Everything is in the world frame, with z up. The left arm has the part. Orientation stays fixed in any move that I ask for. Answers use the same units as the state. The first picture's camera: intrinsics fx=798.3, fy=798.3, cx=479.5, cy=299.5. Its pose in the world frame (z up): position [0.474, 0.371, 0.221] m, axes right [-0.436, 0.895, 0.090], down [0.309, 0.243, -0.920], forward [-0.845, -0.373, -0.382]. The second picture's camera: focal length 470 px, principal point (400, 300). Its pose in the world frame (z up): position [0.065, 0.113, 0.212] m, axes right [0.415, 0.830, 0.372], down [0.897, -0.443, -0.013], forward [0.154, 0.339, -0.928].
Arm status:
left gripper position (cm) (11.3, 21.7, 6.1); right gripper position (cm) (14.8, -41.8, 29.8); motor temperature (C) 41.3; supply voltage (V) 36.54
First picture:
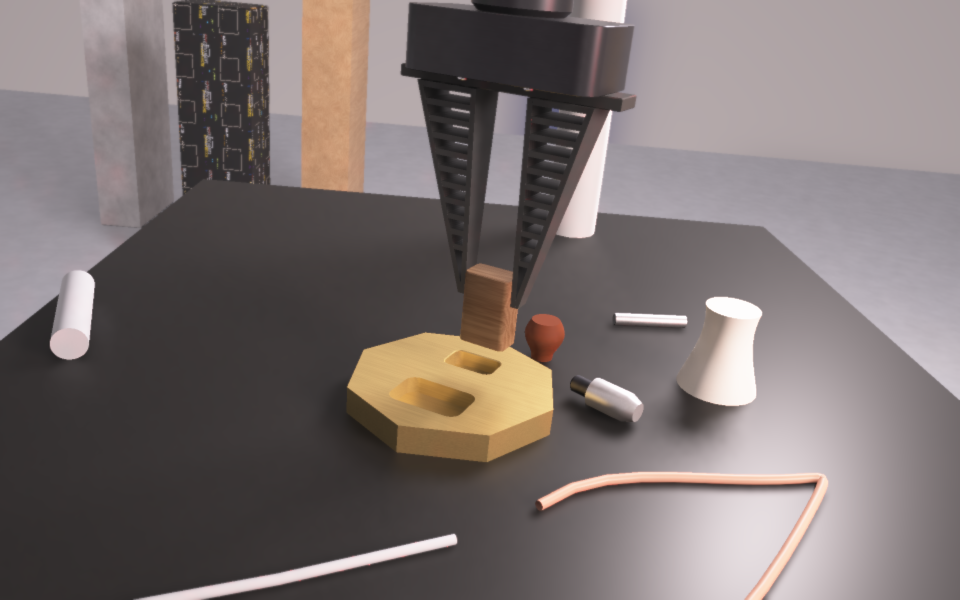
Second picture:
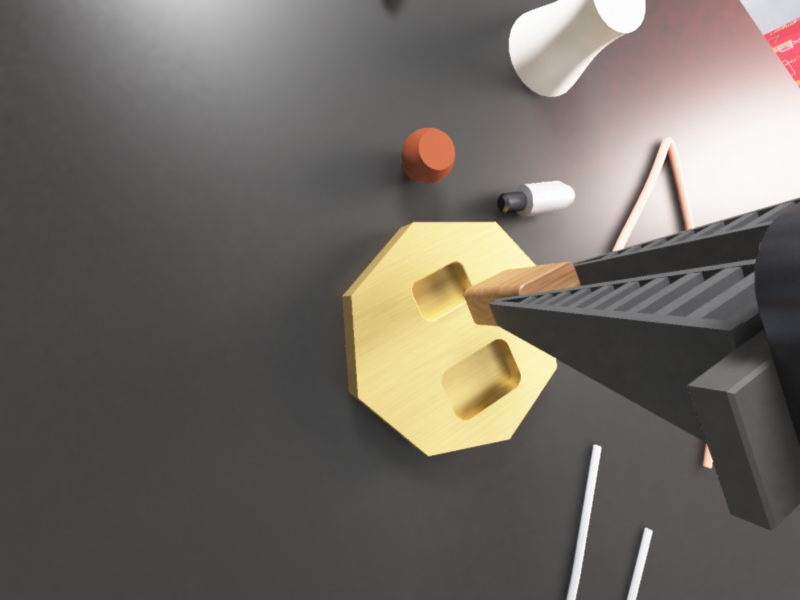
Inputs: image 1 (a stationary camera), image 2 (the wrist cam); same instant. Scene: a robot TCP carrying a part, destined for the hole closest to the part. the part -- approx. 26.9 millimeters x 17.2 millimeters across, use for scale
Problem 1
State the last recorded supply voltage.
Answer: 36.54 V
